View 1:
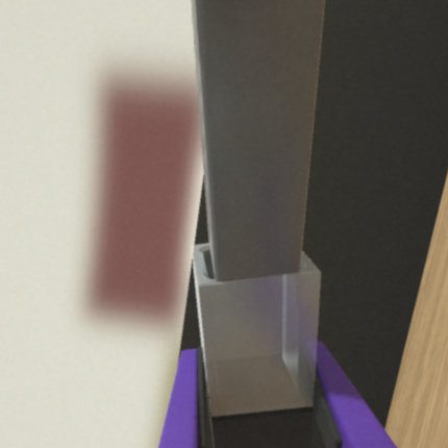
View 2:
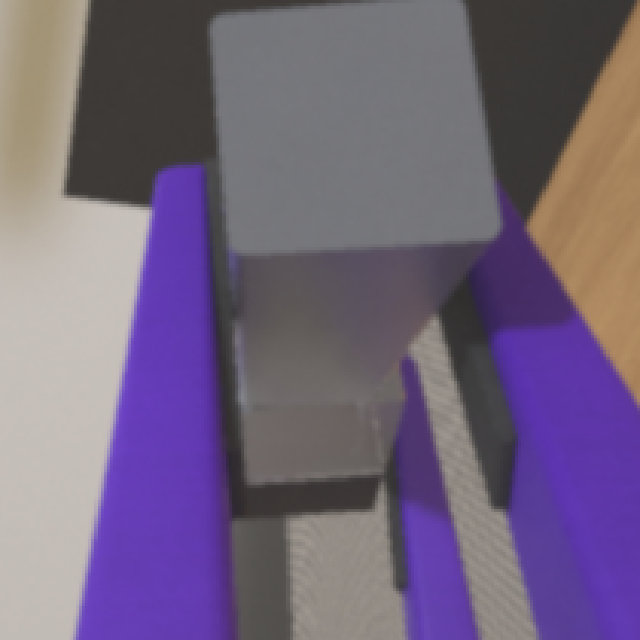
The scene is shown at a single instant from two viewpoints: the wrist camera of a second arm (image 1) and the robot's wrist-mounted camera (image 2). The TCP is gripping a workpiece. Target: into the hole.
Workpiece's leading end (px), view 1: [251, 254]
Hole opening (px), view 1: [248, 256]
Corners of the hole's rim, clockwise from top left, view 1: [201, 247], [280, 237], [304, 267], [209, 278]
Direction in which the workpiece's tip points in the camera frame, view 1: [0.13, 0.76, 0.64]
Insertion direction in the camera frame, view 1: [0.13, 0.87, 0.48]
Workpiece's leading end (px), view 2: [300, 338]
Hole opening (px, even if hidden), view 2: [295, 317]
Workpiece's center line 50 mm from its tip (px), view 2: [317, 259]
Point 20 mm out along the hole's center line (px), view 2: [297, 261]
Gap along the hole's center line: 2 mm
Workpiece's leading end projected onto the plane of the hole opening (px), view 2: [300, 343]
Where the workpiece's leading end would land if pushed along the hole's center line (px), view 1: [251, 262]

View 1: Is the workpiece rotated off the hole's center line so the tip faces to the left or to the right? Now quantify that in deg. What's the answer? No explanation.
Left, 1°

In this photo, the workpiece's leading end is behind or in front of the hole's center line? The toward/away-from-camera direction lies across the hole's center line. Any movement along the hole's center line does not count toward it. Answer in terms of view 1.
In front

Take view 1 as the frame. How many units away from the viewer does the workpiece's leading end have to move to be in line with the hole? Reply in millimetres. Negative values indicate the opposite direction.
+4

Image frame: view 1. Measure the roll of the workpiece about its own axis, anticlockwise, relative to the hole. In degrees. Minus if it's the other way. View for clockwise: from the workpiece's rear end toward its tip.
-2

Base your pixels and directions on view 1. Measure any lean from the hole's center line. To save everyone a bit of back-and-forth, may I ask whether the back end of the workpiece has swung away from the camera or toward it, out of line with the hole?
Toward

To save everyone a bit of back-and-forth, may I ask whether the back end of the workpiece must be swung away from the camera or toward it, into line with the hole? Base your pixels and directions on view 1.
Away

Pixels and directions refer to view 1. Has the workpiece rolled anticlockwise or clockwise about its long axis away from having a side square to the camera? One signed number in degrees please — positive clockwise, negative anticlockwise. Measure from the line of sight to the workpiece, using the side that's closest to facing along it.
-9

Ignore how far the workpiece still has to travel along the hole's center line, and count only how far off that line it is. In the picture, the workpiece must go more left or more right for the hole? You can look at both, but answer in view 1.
More left

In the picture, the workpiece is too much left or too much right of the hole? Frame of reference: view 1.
Too much right

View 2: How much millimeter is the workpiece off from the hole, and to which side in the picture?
1 mm to the right

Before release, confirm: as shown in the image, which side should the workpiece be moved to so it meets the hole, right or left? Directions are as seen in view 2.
Left
